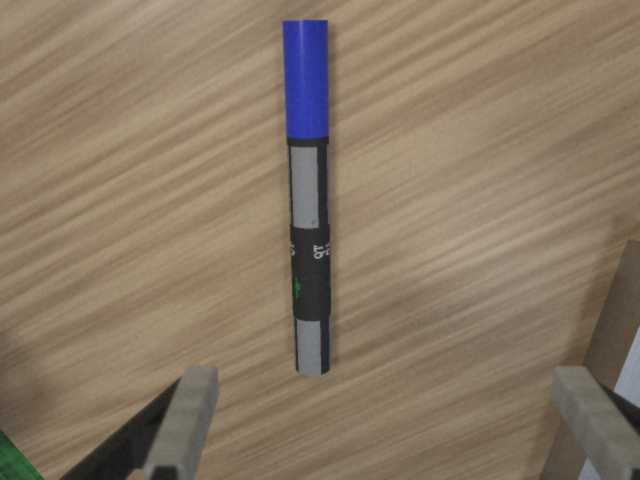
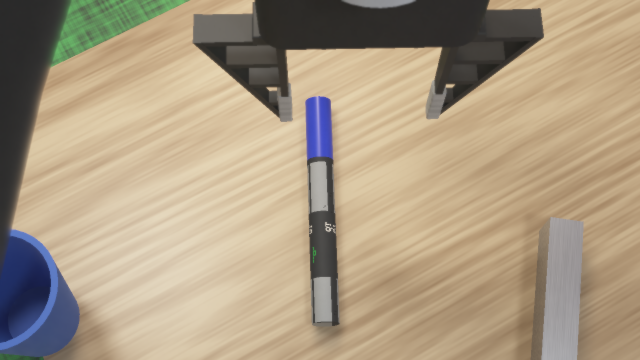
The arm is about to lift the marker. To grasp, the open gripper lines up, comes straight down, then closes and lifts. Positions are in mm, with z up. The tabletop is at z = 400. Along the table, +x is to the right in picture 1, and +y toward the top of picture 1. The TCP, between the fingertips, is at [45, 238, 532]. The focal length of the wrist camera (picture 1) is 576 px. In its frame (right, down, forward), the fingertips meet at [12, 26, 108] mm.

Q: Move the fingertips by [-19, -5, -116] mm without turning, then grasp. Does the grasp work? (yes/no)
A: no

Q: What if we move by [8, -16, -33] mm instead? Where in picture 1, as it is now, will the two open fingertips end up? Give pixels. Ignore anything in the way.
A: [276, 360] and [525, 360]

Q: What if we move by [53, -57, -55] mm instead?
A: [431, 438] and [632, 439]

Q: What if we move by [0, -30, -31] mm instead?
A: [247, 413] and [490, 414]

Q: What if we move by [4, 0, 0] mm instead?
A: [239, 380] and [571, 381]
